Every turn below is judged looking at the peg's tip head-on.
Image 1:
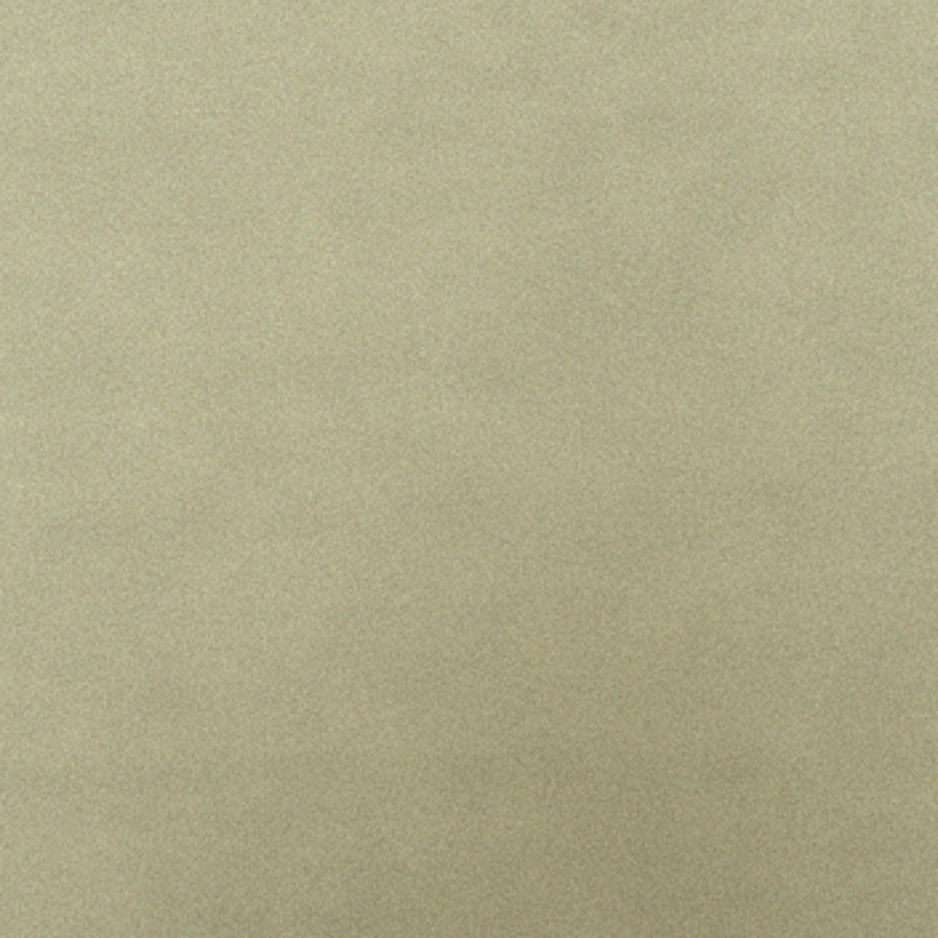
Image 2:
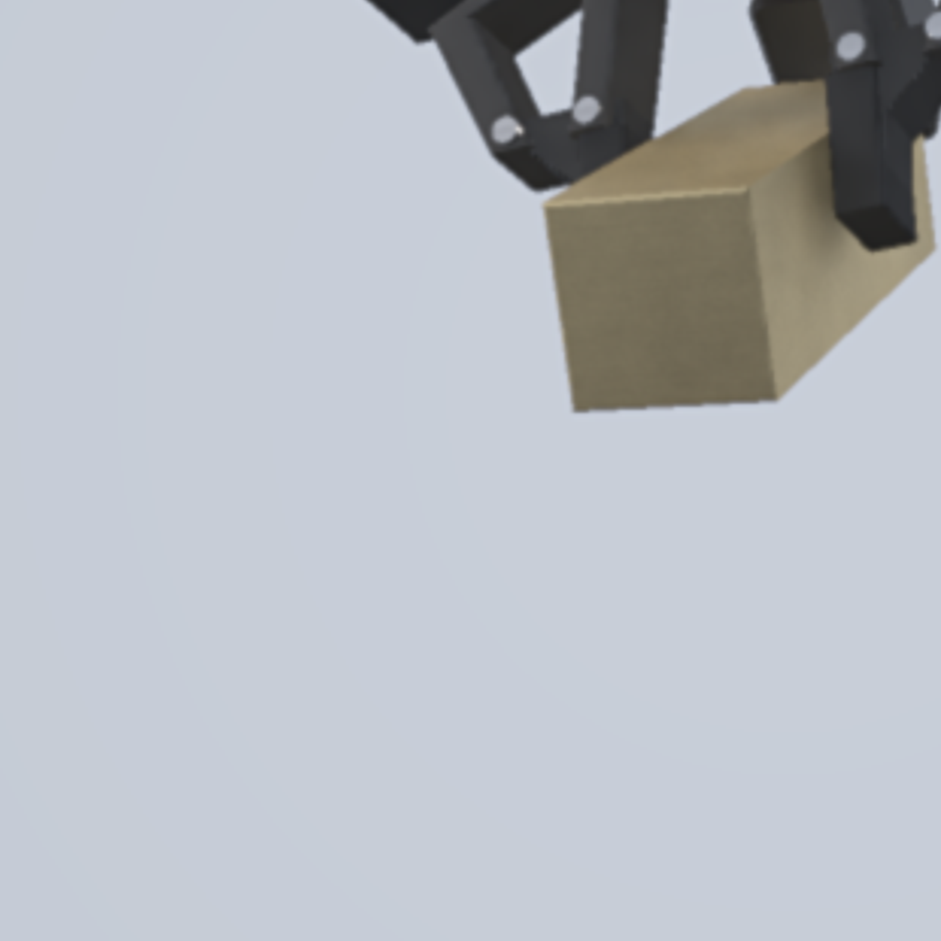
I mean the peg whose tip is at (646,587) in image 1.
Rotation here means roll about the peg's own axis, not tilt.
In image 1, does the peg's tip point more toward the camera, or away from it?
Away

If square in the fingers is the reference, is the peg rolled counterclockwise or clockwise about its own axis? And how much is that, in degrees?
Clockwise, 8°
